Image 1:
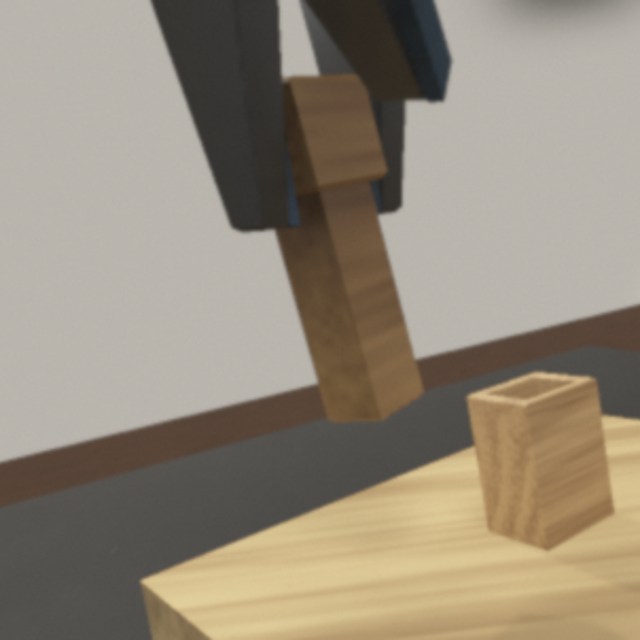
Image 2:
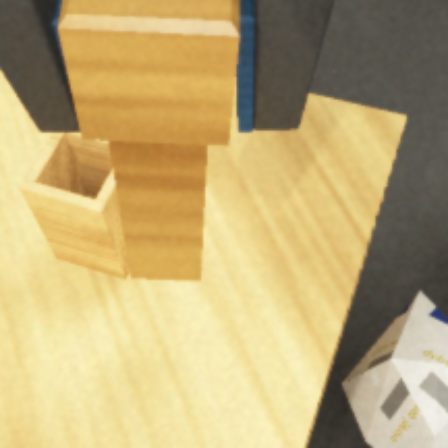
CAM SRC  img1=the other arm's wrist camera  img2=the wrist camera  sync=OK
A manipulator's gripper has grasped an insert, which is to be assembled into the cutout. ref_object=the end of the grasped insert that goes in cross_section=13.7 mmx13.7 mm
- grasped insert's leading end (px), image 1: x=377, y=408
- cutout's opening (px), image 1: x=531, y=386
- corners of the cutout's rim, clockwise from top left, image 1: x=483, y=393, x=534, y=375, x=579, y=380, x=527, y=399
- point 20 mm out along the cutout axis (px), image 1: x=518, y=296
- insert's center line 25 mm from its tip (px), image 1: x=346, y=291
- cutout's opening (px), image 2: x=79, y=163
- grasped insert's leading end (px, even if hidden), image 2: x=167, y=250
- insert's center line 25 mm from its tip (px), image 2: x=164, y=177
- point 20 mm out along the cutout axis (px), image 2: x=55, y=98
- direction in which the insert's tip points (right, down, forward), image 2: [-0.03, 0.44, 0.90]
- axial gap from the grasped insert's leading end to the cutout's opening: 2 mm
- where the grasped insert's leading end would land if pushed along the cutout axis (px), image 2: x=169, y=255
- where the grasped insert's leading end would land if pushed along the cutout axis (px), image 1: x=379, y=417
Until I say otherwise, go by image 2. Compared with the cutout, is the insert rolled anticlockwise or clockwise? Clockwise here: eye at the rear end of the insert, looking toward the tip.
anticlockwise
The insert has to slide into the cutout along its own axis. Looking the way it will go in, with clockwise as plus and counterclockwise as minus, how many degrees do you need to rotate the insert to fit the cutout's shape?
+19°
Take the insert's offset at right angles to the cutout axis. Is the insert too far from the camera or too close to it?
Too close to the camera, by 30 mm.
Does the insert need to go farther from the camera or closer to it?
Farther from the camera, by 30 mm.
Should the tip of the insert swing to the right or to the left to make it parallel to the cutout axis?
right
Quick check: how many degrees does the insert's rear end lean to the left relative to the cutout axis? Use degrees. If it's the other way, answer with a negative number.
-5
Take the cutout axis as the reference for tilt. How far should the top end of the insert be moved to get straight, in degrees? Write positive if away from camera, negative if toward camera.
+3°
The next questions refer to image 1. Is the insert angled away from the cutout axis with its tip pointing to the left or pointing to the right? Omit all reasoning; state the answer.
right
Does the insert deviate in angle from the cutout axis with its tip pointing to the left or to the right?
right
